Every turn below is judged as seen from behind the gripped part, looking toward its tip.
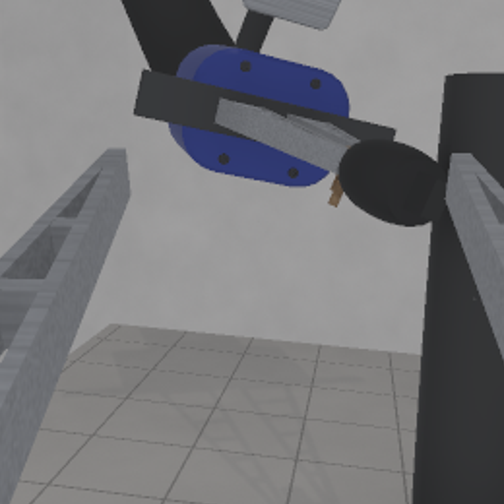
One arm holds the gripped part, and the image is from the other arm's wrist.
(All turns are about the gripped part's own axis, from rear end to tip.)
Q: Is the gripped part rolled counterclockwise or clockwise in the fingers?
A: Counterclockwise
